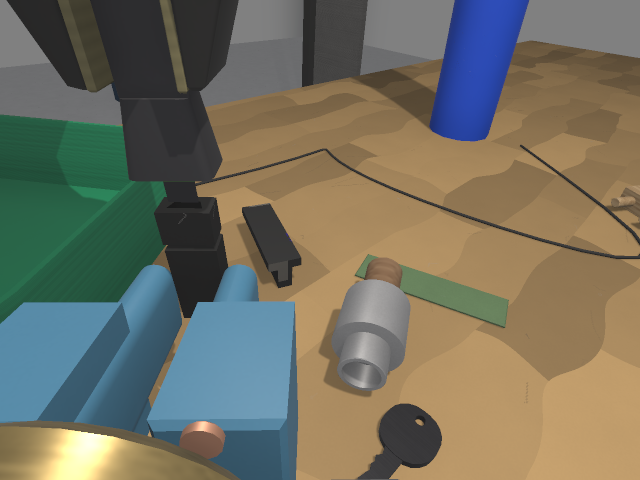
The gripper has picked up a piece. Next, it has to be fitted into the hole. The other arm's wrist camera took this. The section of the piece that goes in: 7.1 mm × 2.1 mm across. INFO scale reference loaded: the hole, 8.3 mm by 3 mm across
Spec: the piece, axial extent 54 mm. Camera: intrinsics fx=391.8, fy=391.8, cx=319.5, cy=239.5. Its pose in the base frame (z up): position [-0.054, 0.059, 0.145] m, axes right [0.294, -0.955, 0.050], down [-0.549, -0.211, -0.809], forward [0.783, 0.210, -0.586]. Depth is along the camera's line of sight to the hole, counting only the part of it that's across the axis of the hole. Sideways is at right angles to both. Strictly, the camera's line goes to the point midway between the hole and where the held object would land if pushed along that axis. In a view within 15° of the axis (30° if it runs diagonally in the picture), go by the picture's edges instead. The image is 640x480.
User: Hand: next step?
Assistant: It's lined up and straight, so slide it straight in.
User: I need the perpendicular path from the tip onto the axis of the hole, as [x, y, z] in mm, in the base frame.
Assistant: [0.0, 0.0, 0.0]
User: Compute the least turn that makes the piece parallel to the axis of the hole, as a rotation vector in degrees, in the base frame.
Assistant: [0, 0, 0]
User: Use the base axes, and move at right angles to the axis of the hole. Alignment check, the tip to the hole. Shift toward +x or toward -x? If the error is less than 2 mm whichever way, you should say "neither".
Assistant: neither
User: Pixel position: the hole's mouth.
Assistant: (185, 204)
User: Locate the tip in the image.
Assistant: (185, 200)
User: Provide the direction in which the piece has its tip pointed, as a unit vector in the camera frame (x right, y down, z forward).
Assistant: [0.00, 0.81, 0.59]
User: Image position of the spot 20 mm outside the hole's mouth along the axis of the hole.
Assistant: (166, 120)
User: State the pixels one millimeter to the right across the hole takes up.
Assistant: 4.5
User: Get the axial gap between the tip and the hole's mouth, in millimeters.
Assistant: 1.3 mm
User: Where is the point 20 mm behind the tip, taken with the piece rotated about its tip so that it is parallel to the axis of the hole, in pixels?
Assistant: (165, 114)
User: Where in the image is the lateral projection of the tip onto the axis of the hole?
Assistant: (184, 200)
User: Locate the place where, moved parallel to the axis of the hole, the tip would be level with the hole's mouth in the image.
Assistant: (186, 204)
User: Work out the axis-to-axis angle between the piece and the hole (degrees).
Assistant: 0.2 degrees
